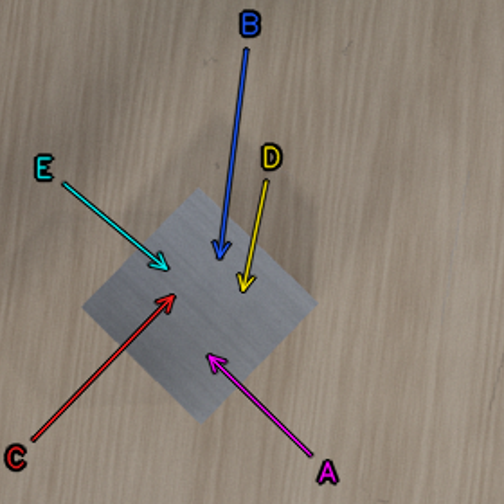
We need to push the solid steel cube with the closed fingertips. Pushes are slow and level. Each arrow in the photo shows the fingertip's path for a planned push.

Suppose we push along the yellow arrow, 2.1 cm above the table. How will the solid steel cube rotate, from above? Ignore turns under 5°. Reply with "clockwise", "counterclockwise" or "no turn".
clockwise
